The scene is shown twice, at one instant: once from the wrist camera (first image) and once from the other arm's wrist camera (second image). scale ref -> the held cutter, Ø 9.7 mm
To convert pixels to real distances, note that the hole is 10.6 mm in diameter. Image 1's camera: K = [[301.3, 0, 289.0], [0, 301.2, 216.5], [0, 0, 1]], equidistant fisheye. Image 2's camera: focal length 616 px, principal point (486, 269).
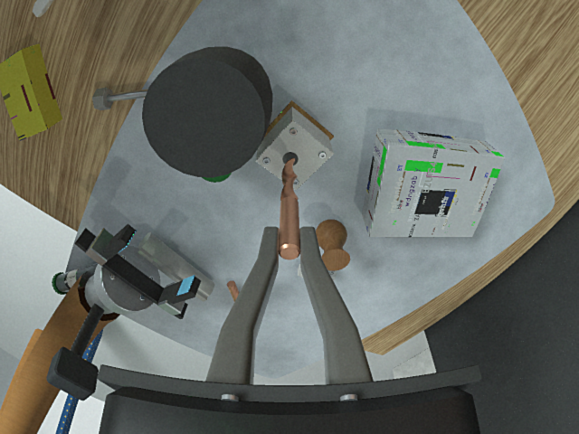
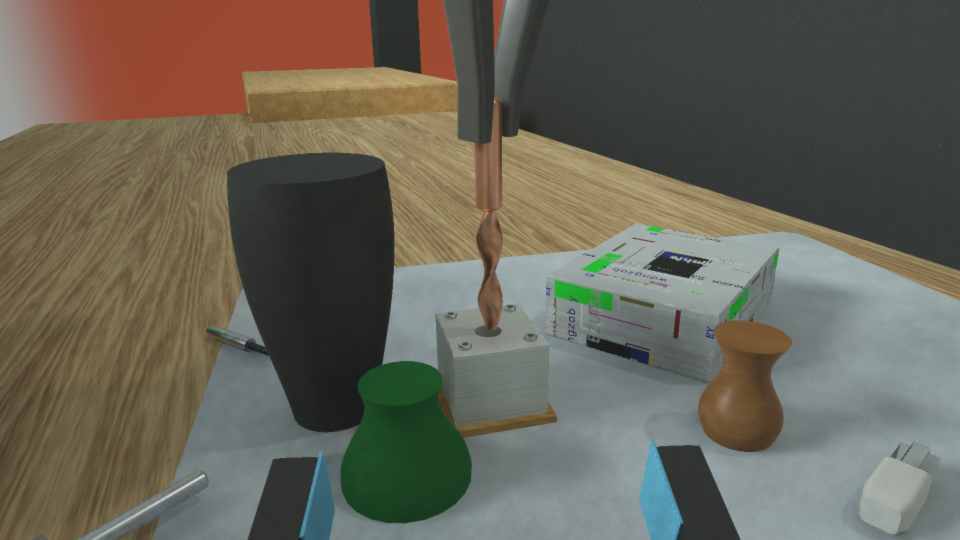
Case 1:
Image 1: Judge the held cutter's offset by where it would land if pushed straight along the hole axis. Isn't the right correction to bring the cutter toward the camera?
Yes
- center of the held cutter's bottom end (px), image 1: (289, 163)
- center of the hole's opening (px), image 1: (290, 159)
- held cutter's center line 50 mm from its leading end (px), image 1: (289, 207)
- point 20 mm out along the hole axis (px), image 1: (290, 173)
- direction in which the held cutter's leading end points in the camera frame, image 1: [0.00, -0.60, 0.80]
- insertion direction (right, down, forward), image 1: [0.00, -0.60, 0.80]
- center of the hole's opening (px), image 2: (488, 330)
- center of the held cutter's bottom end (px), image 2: (490, 325)
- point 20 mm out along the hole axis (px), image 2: (487, 283)
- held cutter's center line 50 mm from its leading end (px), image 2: (488, 198)
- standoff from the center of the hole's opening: 3.2 mm
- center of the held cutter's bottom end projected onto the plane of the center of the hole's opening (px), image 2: (490, 332)
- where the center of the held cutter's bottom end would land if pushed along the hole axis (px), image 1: (289, 161)
